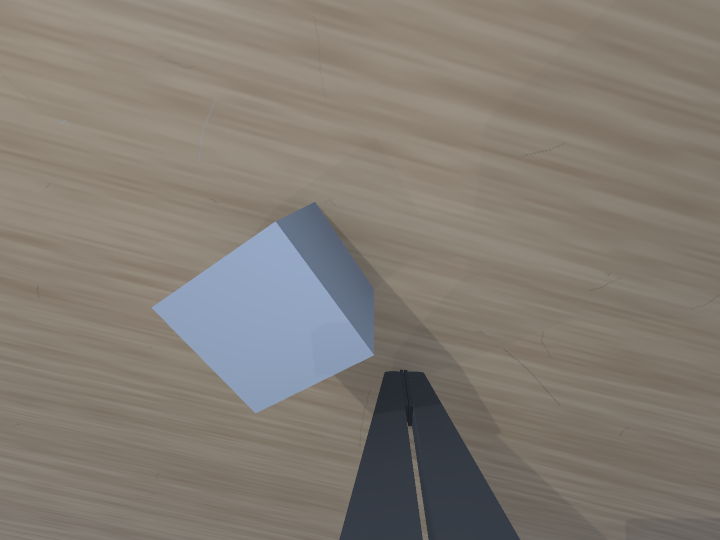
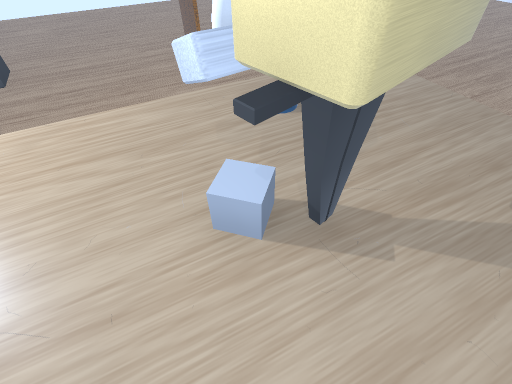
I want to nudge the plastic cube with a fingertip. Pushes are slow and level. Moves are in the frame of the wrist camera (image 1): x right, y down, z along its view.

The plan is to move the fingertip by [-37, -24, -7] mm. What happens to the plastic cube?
It slides, and turns clockwise by about 30° (seen from above).

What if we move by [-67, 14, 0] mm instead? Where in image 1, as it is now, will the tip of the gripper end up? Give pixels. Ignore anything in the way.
[219, 418]
